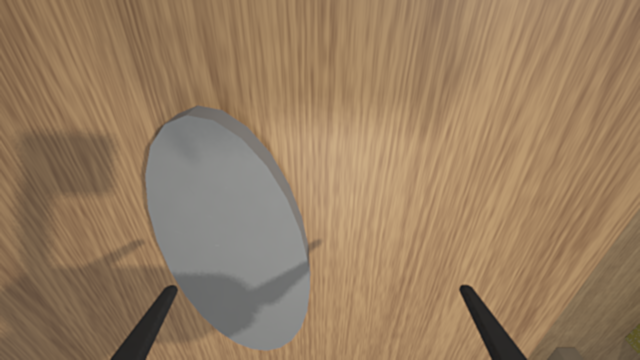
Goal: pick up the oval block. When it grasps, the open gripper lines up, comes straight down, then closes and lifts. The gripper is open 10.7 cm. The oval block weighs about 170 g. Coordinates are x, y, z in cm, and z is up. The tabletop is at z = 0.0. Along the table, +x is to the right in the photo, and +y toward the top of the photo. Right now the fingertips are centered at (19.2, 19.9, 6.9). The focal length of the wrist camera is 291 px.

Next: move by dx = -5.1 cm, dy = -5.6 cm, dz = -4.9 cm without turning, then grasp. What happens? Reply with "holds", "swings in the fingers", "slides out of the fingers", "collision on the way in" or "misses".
misses

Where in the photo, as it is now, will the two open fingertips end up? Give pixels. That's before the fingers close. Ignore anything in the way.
(151, 279) and (322, 279)

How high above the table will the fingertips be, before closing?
2.0 cm

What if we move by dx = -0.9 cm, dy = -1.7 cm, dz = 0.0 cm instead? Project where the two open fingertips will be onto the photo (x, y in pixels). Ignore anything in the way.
(166, 315) and (427, 314)

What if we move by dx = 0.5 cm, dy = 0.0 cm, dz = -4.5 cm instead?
(224, 213) and (434, 213)

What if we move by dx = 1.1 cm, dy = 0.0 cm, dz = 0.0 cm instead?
(207, 288) and (489, 287)

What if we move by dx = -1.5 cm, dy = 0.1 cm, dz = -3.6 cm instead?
(176, 224) and (398, 224)

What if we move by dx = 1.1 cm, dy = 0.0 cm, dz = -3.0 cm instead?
(226, 234) and (456, 233)

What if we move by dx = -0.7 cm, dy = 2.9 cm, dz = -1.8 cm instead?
(159, 197) and (441, 197)

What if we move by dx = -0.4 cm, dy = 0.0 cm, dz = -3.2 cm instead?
(198, 230) and (423, 230)

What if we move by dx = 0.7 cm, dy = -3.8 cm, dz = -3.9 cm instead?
(236, 272) and (427, 272)
